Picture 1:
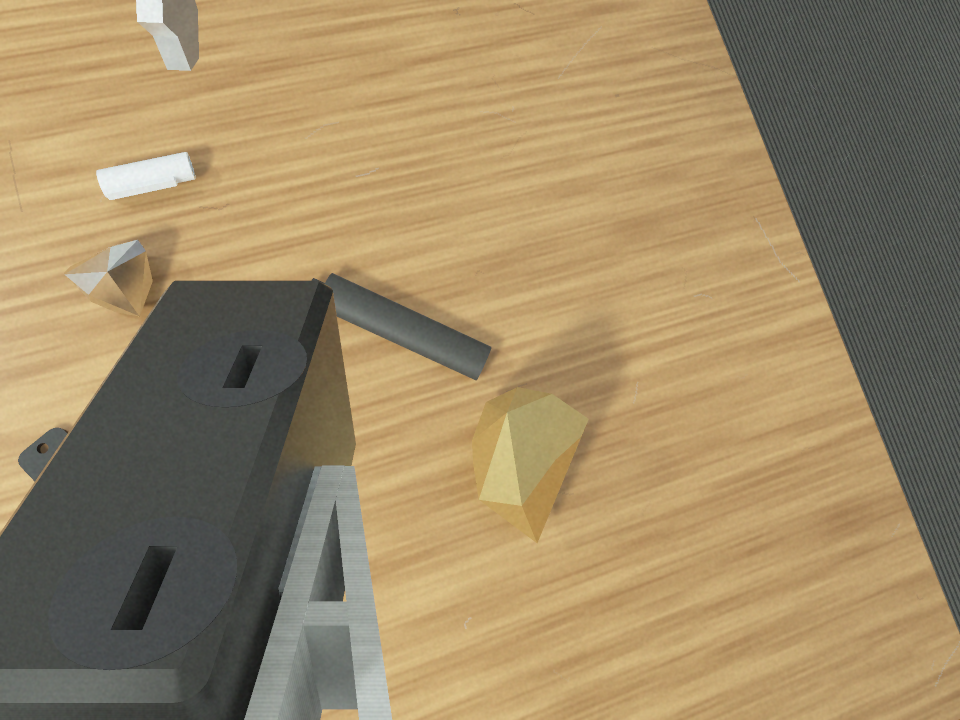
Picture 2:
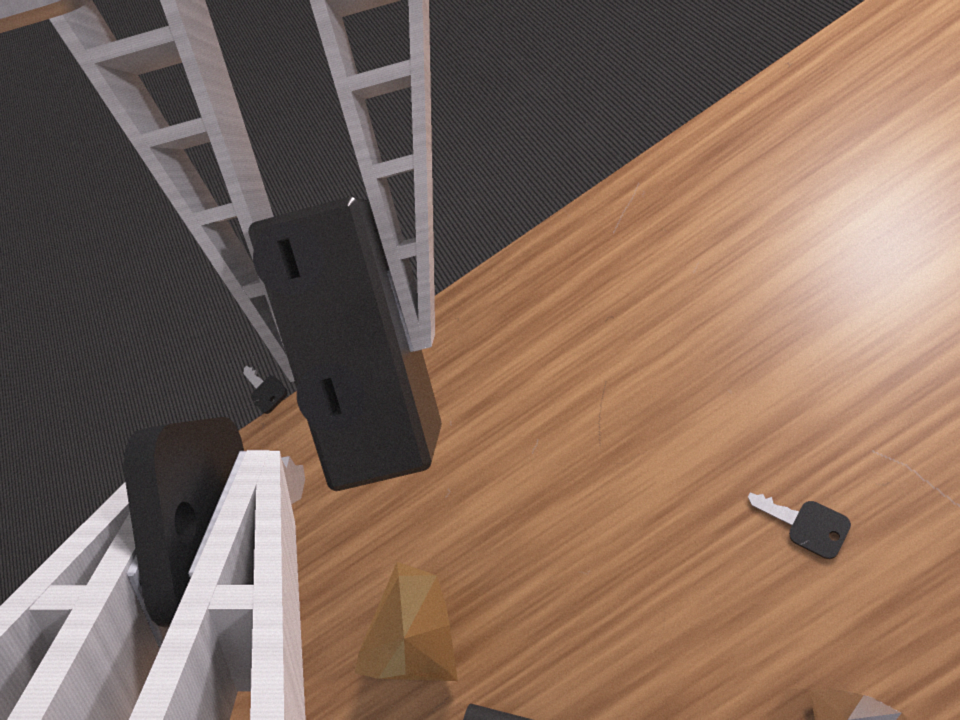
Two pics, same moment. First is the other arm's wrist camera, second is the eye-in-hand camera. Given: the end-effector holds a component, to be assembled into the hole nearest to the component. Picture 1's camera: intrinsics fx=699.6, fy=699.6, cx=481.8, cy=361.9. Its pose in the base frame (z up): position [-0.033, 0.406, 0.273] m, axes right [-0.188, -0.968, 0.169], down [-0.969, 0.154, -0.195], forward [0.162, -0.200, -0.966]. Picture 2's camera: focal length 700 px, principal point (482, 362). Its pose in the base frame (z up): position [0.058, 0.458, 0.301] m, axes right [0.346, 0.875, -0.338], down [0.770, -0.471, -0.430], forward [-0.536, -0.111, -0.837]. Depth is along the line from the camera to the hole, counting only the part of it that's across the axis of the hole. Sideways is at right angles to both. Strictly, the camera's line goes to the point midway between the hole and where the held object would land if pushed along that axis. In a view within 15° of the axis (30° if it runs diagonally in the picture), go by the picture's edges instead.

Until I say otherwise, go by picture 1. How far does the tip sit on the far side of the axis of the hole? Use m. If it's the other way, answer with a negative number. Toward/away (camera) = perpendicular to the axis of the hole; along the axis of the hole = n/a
0.004

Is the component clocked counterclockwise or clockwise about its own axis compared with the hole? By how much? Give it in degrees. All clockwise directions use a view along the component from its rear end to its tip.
Clockwise, 4°

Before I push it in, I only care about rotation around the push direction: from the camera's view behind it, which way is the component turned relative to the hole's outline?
Clockwise

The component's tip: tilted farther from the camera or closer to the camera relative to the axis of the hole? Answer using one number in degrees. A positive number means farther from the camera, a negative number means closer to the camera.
12

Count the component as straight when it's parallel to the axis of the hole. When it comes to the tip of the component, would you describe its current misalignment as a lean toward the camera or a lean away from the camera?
Away

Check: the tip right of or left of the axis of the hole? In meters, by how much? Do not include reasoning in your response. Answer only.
Right, 0.001 m

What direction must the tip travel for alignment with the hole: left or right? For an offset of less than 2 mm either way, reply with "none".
none

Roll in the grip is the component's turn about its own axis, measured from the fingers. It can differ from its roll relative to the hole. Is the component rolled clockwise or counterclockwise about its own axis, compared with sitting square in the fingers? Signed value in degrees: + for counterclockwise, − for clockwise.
10
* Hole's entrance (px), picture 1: (243, 366)
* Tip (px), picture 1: (183, 64)
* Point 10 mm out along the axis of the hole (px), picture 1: (221, 282)
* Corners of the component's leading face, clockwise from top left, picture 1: (176, 57), (199, 58), (191, 70), (167, 69)
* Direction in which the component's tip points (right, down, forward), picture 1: [-0.01, 0.64, 0.77]
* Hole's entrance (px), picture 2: (330, 397)
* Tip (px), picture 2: (297, 473)
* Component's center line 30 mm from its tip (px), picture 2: (199, 512)
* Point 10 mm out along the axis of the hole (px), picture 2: (317, 411)
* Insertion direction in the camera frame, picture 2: [0.02, -0.20, 0.98]
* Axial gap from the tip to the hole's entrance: 0.028 m
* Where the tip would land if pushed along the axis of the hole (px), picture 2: (339, 419)
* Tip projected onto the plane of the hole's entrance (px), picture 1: (251, 339)

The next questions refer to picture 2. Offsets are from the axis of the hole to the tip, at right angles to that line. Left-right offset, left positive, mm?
-1 mm

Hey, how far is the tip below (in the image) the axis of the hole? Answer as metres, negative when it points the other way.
0.004

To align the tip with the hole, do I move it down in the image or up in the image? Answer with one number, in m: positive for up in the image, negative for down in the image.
0.004
